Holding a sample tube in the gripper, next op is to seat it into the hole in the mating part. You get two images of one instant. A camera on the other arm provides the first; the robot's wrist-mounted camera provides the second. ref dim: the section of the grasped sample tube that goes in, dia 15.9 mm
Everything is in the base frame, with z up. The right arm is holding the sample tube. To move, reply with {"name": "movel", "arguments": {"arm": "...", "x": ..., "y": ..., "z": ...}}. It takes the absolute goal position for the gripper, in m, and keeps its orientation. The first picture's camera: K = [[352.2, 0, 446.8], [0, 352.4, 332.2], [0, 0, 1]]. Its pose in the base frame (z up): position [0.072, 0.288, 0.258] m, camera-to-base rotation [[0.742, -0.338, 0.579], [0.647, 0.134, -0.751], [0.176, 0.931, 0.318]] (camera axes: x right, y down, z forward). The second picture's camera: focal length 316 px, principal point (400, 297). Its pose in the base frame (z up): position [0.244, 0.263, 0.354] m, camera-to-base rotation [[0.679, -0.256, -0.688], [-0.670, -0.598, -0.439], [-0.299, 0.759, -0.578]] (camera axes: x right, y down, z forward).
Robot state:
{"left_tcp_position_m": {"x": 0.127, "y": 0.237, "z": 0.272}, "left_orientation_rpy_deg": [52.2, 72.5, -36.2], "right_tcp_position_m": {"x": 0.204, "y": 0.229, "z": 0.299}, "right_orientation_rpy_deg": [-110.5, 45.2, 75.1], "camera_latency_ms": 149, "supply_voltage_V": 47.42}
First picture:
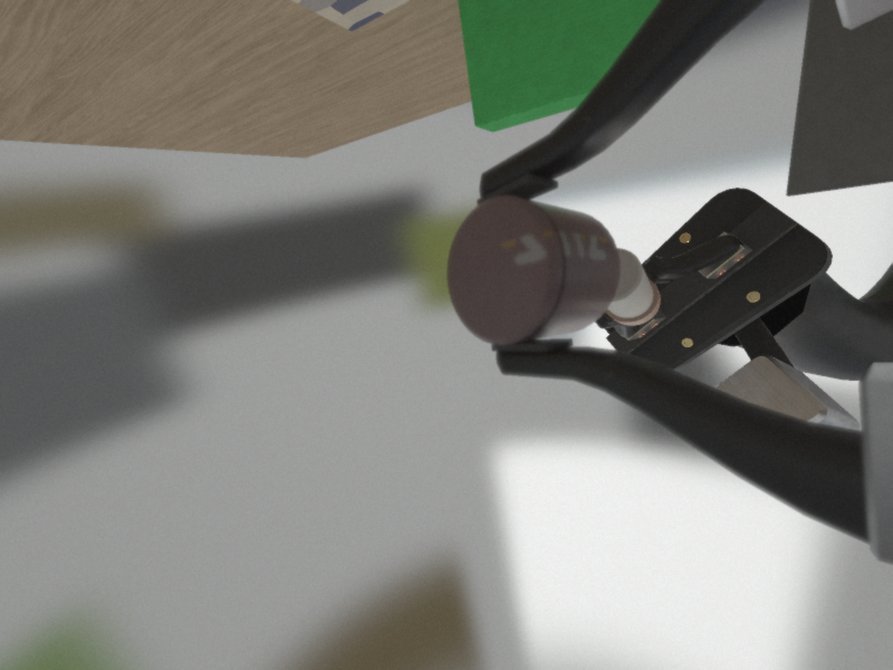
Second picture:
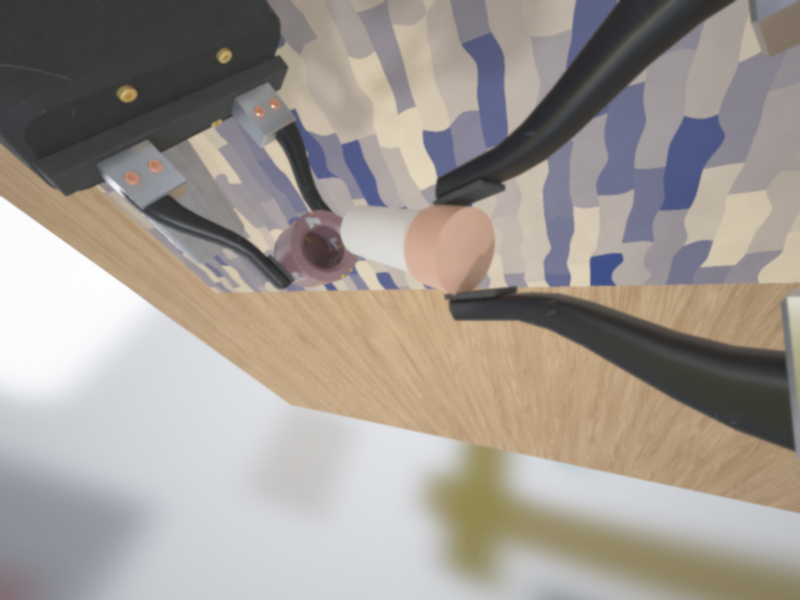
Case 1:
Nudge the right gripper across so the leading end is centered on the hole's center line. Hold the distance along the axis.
{"name": "movel", "arguments": {"arm": "right", "x": 0.204, "y": 0.230, "z": 0.299}}
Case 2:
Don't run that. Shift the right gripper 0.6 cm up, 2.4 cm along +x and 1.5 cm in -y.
{"name": "movel", "arguments": {"arm": "right", "x": 0.228, "y": 0.214, "z": 0.305}}
